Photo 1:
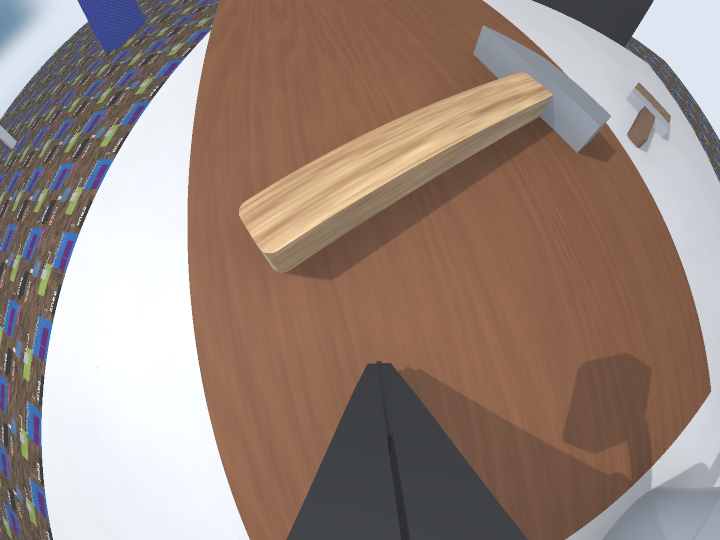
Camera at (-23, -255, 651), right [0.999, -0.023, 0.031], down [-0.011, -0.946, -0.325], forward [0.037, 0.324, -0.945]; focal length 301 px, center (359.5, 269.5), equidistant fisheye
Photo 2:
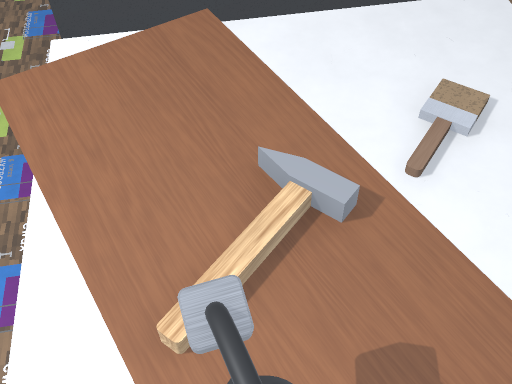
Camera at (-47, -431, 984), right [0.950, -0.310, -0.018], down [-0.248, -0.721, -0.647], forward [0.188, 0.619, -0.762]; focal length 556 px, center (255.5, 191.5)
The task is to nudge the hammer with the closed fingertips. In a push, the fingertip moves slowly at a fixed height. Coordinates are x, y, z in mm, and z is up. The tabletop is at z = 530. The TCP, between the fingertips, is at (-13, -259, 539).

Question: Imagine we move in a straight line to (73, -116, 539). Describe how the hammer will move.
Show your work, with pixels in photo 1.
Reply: The push goes from (377, 378) to (504, 114).
In photo 1, it goes mostly up.
The center of mass is at (539, 93). Projected to the push's height, it's at (536, 98).
The push's line passes left of the center of mass.
Pushing up, left of the center of mass, turns it clockwise.
Answer: It slides, and turns clockwise by about 15° (seen from above).

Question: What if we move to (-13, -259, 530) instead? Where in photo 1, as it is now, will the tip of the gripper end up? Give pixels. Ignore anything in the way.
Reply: (375, 378)

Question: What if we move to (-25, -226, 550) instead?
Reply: (344, 283)

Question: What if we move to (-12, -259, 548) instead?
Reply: (384, 379)

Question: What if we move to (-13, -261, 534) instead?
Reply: (376, 383)

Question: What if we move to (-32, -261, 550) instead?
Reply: (324, 387)
